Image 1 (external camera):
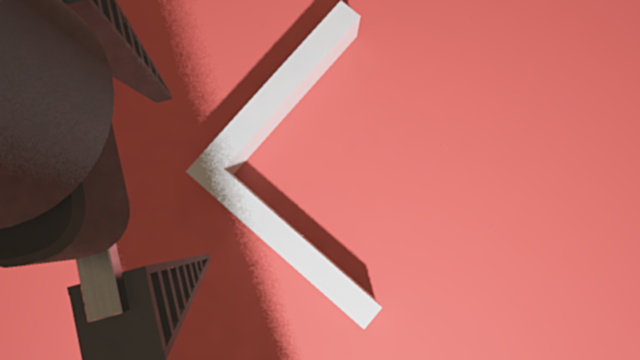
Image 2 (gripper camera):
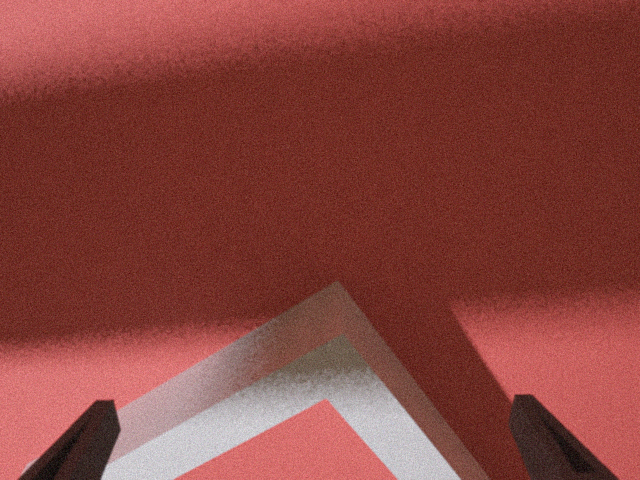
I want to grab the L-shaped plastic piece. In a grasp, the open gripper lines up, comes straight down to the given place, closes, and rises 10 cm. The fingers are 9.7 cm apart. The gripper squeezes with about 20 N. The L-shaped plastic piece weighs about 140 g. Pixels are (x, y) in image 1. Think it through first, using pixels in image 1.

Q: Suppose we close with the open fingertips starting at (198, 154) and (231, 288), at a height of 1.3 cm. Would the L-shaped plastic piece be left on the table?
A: Way in: clear.
The fingers overlap it by 1.8 cm from their tips.
They meet a corner or a slope.
That's too steep for friction to hold.
Answer: Yes.
